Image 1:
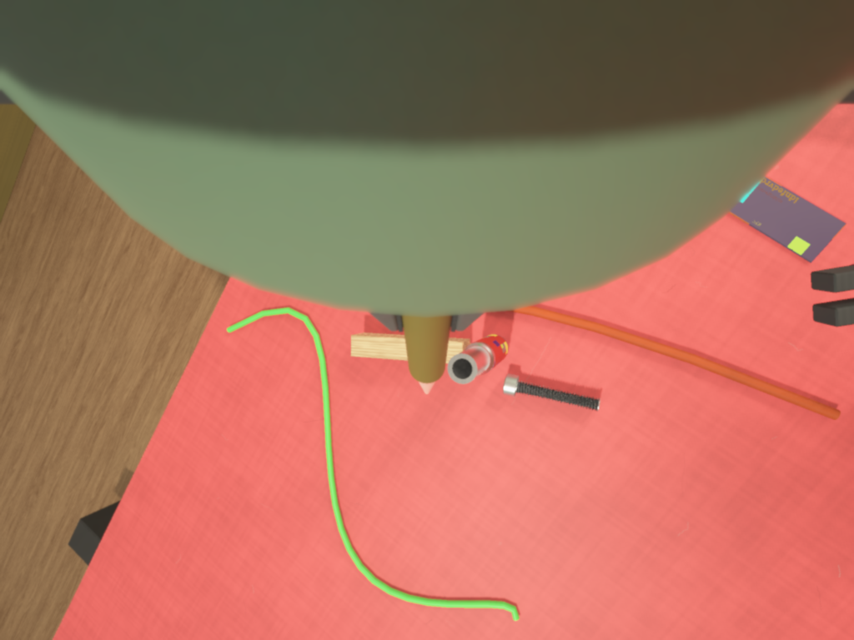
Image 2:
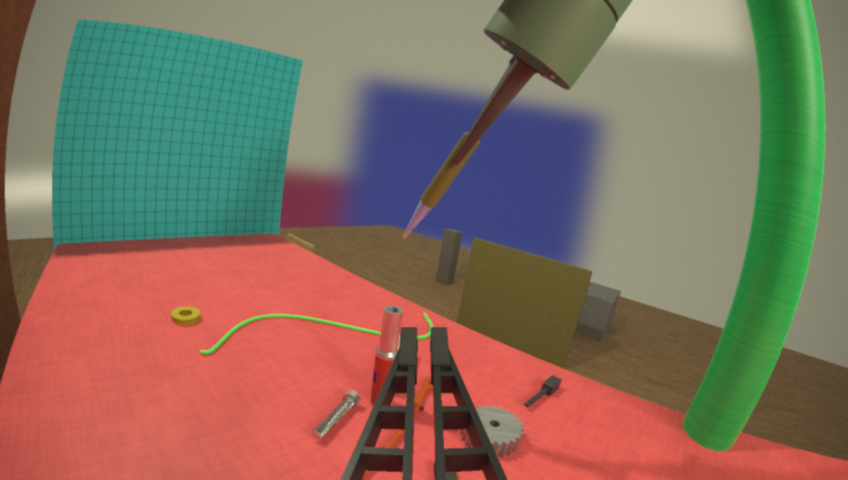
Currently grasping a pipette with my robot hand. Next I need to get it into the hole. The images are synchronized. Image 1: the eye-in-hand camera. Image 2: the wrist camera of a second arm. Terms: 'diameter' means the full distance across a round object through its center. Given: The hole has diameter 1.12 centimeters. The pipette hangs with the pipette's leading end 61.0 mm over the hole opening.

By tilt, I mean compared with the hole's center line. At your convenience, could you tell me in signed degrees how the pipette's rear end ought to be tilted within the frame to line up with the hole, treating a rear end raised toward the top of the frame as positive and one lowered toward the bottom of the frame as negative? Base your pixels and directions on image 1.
-25°
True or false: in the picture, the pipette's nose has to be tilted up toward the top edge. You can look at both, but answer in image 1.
True
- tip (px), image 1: (427, 391)
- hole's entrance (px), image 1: (462, 368)
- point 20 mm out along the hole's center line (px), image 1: (452, 374)
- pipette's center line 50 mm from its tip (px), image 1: (427, 353)
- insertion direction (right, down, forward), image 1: [0.31, -0.05, 0.95]
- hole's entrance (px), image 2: (393, 309)
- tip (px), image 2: (403, 238)
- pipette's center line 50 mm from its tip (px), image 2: (437, 188)
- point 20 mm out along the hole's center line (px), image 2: (396, 287)
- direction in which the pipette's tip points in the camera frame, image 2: [-0.51, 0.71, 0.48]
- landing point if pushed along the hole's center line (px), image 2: (393, 309)
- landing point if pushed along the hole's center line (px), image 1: (462, 369)
